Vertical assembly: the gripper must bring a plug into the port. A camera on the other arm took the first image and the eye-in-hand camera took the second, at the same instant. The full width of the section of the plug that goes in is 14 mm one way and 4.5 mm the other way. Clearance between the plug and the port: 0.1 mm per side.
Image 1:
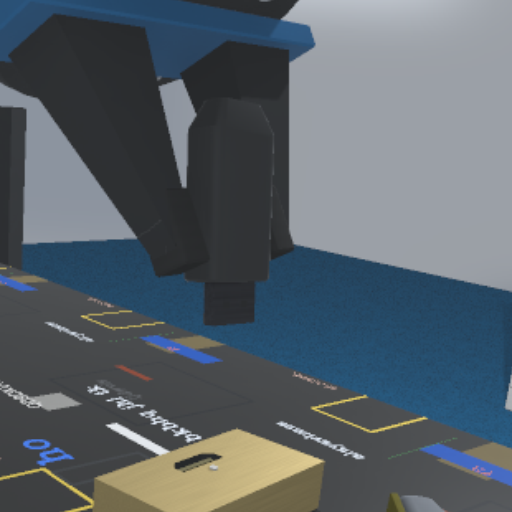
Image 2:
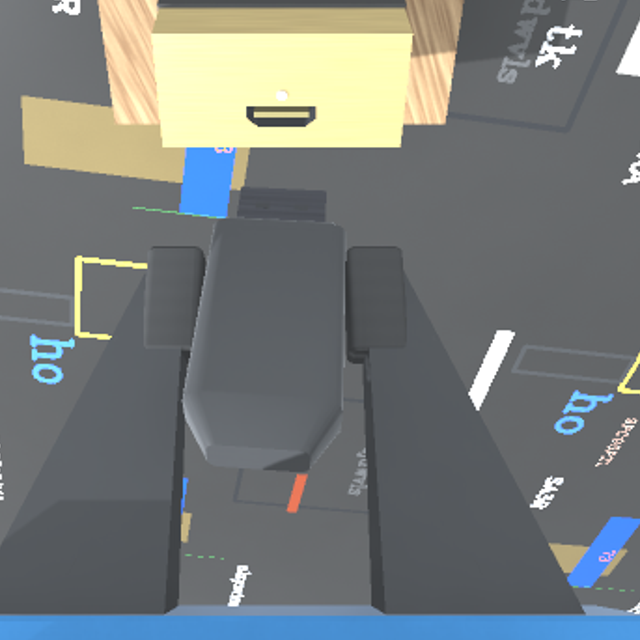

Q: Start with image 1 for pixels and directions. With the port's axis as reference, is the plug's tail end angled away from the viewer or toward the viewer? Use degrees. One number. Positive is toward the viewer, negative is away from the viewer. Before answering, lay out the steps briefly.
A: If it were straight, the plug would be seen about 77° from end-on
It's seen about 85° from end-on
Its tail end leans 85 - 77 = 8° away from the viewer, so its leading end points toward the viewer
Final answer: -8

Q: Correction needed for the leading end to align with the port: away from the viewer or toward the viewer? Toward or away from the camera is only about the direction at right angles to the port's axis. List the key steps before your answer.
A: Image 1: leading end at (225, 323), port at (196, 461)
Image 2: leading end at (283, 197), port at (281, 116)
Let g be the gap along the axis, d the offset away from image 1's camera, and s the offset to the right in image 1
s ≈ 3.6 mm
In image 1 it looks 29.7 mm out along the axis: 0.92 g + 0.38 d = 29.7
In image 2 it looks 0.2 mm across the axis (right is positive): -0.8 d - 0.6 s = 0.2
Solving: g = 33.5 mm, d = -3.0 mm
Final answer: Away

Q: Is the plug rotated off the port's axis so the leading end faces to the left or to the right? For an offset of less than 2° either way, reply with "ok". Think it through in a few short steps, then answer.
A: Leading end at (225, 323)
30 mm back along its center line: (230, 180)
If it were straight, that would be at (240, 180)
The difference has a component of 9.6 px to the left
At about 4.88 px/mm, that's 9.6 / 4.88 = 2.0 mm
Its tail end leans asin(2.0 / 30) = 4° that way, so its leading end points to the right
Final answer: Right
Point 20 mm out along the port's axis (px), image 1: (204, 377)
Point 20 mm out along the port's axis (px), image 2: (282, 173)
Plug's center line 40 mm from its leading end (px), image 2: (262, 416)
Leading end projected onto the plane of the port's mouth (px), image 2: (282, 96)
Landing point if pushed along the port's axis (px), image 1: (211, 468)
